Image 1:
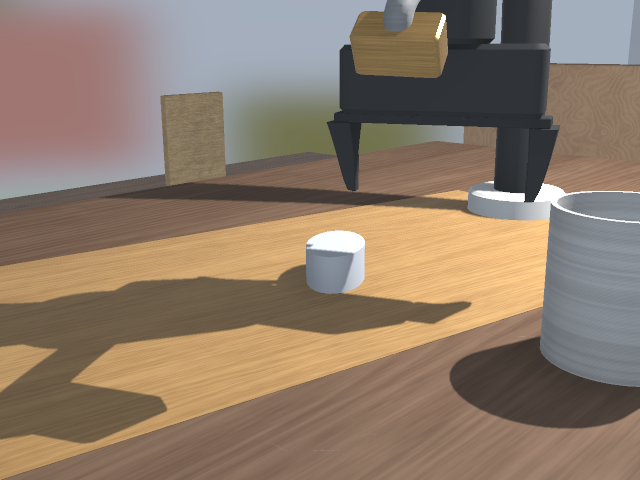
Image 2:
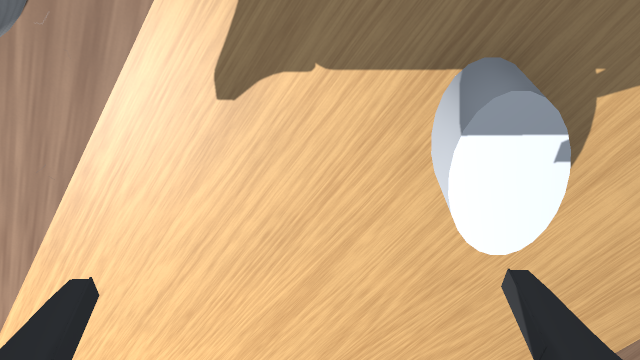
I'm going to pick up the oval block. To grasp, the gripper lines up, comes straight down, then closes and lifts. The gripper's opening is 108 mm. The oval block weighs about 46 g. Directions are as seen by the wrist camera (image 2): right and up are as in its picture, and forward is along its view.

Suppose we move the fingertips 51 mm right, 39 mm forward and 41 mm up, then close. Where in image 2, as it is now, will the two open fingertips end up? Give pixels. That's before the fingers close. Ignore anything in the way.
(298, 141) and (604, 138)

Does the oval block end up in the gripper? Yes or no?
Yes
